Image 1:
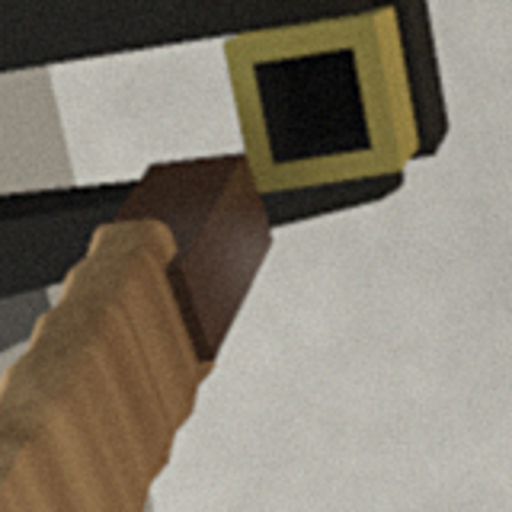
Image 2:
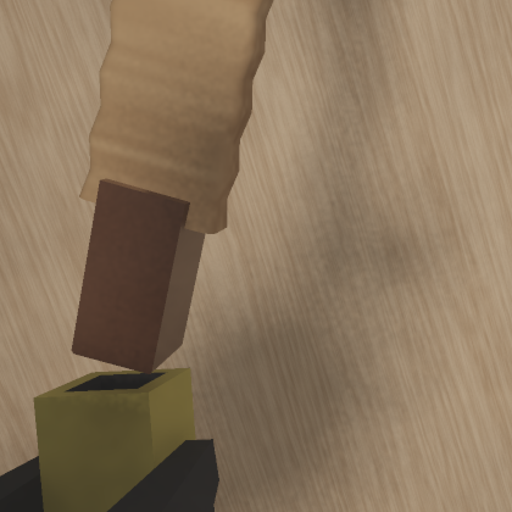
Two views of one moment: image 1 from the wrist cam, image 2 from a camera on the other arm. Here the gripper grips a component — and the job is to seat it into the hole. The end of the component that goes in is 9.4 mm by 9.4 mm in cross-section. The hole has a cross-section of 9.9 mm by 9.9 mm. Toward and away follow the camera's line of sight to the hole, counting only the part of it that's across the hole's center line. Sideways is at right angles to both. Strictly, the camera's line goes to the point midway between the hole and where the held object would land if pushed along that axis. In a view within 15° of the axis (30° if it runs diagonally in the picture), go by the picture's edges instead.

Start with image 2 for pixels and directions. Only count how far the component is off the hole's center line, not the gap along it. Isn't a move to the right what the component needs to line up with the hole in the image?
No
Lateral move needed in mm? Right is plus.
-1.6 mm
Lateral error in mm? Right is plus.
1.6 mm
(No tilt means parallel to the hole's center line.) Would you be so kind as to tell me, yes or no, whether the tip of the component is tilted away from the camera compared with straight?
Yes
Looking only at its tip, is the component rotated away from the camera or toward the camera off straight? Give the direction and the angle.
Away from the camera, 17°
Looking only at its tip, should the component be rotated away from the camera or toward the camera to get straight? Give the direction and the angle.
Toward the camera, 17°
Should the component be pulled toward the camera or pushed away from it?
pushed
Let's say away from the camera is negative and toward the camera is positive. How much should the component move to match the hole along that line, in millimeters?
-11.8 mm
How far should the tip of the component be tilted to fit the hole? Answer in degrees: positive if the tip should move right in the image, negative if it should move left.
+13°
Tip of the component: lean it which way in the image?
Right
